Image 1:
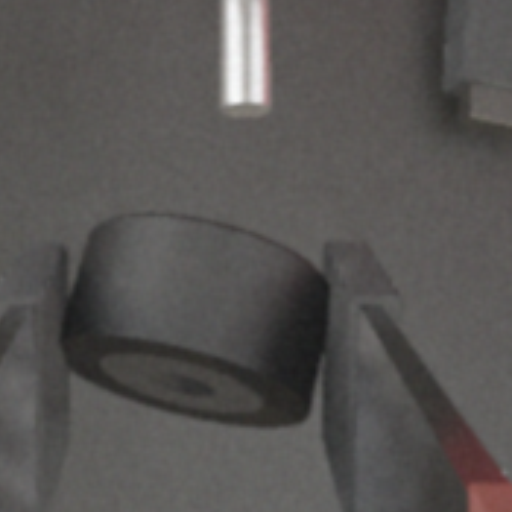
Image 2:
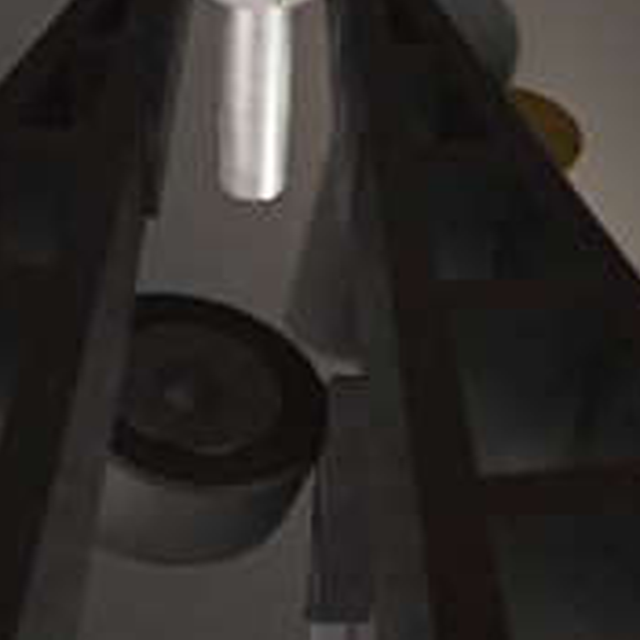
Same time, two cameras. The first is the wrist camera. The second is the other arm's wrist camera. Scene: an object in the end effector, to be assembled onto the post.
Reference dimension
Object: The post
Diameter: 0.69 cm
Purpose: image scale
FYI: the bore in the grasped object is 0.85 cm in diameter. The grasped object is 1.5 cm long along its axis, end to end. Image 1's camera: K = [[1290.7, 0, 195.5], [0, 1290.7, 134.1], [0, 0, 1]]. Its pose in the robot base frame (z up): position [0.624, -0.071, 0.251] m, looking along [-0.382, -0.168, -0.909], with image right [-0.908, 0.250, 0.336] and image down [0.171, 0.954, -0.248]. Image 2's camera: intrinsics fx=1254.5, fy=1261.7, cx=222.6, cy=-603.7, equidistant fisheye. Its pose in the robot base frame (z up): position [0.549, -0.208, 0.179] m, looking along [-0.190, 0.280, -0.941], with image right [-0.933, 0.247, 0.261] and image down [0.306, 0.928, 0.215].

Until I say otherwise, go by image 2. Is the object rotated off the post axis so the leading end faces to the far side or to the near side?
Far side
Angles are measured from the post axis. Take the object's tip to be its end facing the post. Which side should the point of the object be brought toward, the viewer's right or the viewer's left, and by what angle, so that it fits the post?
The viewer's left, 14°
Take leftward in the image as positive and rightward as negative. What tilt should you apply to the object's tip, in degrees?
14°
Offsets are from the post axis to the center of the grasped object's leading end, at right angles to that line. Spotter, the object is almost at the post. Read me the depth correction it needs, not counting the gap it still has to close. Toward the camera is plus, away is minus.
-10.7 mm
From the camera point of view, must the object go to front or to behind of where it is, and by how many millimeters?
To behind, 10.7 mm
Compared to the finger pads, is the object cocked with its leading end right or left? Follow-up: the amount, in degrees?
14° right
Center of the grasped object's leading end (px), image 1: [211, 265]
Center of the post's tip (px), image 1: [245, 109]
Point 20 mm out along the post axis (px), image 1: [247, 251]
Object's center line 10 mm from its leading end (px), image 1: [191, 341]
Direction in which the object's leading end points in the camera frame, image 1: [0.24, -0.87, 0.42]
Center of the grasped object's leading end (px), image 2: [194, 383]
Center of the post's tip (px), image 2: [252, 176]
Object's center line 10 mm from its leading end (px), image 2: [171, 435]
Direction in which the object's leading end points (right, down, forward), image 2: [0.26, -0.96, -0.05]
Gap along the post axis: 24.2 mm
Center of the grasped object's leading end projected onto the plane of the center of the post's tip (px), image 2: [194, 249]
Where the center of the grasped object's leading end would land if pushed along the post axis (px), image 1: [210, 82]
